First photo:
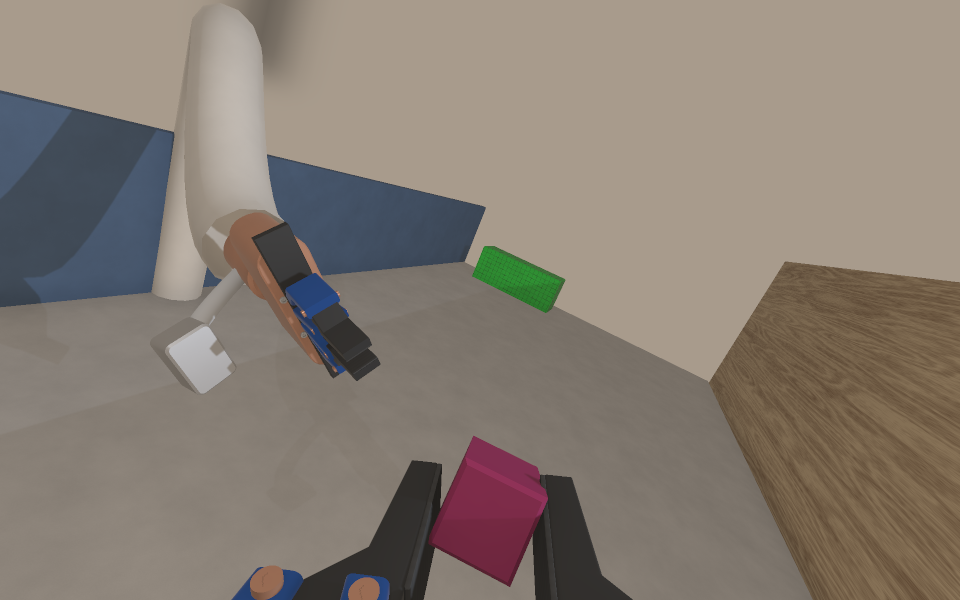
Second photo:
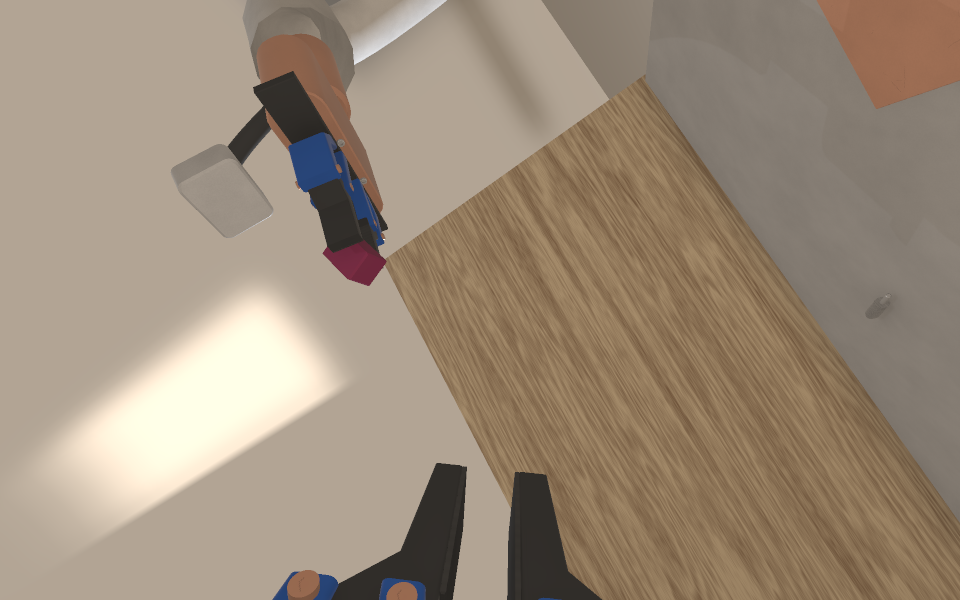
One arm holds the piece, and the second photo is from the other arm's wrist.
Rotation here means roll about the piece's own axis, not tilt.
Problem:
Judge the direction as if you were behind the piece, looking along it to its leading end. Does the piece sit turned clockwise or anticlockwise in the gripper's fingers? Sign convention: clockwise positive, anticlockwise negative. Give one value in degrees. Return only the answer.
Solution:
20
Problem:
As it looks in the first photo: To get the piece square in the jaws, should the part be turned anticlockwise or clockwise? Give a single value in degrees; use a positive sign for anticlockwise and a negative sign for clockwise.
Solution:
20
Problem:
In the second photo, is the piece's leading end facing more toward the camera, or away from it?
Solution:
toward
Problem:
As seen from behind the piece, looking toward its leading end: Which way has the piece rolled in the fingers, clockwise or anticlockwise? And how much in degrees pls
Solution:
20° clockwise
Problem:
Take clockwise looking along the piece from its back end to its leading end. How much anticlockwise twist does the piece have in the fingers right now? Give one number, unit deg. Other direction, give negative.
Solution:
-20
